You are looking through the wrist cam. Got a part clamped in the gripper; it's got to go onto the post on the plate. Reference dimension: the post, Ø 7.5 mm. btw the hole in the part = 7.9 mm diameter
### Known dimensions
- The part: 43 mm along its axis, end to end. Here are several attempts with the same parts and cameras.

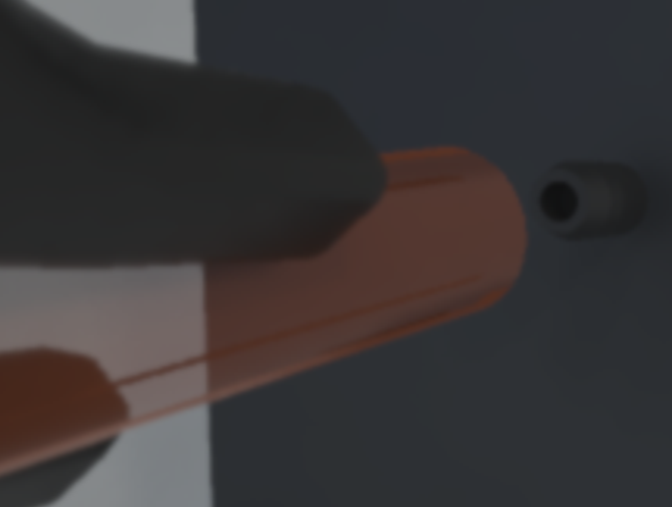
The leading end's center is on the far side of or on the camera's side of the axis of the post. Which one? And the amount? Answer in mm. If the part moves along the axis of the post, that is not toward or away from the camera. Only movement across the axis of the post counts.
camera's side, 1.3 mm
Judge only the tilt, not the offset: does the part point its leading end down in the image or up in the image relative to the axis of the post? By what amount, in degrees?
up, 4°
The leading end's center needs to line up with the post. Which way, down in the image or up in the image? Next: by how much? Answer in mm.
up, 1.8 mm
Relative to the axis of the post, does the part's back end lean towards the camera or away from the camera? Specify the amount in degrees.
away, 5°
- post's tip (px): (558, 201)
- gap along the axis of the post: 22.7 mm

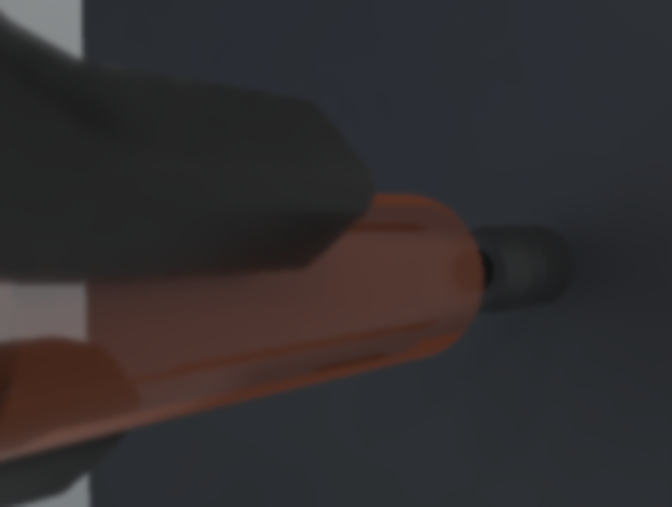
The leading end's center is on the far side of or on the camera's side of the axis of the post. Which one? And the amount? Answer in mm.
0.0 mm
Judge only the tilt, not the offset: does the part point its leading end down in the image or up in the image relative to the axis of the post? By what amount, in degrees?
up, 1°
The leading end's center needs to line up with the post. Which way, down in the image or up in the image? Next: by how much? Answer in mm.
0.0 mm
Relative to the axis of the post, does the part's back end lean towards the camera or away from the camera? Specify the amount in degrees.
0°
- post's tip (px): (473, 270)
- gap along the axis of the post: 11.2 mm

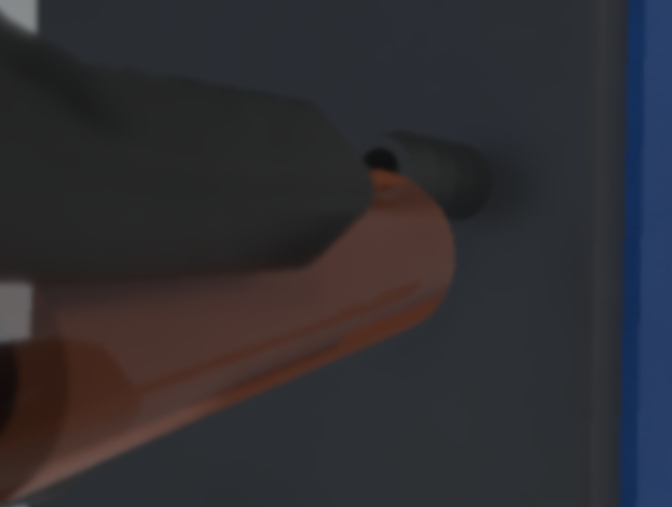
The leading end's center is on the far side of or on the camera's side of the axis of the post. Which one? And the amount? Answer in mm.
camera's side, 7.8 mm
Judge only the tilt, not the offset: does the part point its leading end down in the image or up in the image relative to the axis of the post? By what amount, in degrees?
up, 7°
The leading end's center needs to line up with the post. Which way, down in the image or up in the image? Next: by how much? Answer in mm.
up, 6.5 mm
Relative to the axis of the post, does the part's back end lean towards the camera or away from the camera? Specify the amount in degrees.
towards, 8°
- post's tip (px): (379, 169)
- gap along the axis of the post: 12.3 mm

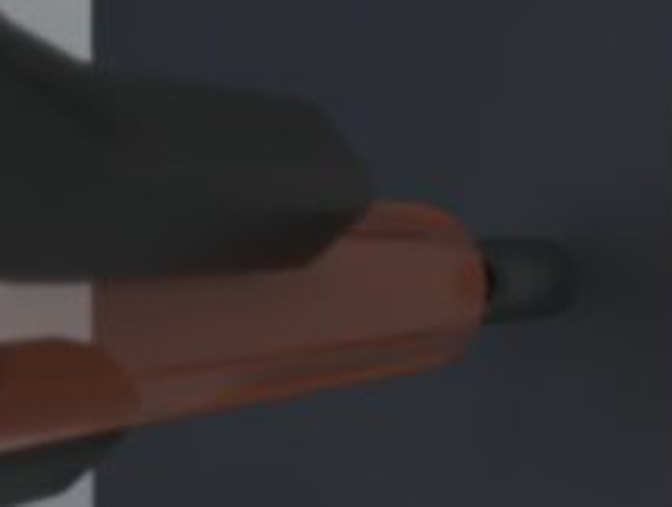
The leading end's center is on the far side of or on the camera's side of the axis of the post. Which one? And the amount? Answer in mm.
far side, 0.1 mm
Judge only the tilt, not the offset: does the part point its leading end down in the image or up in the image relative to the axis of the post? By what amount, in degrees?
0°
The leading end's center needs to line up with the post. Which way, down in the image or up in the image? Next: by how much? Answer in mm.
0.0 mm
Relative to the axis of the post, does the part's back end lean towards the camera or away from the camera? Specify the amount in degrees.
0°
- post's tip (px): (475, 281)
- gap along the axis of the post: 10.5 mm
